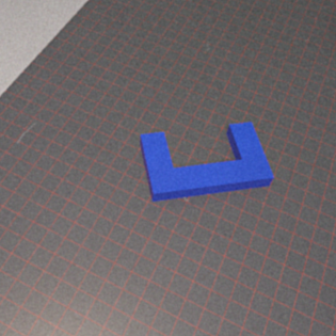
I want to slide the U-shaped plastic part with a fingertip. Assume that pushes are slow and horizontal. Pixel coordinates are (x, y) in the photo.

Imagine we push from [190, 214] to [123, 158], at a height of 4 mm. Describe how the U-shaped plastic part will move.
It slides, and turns clockwise by about 30° (seen from above).
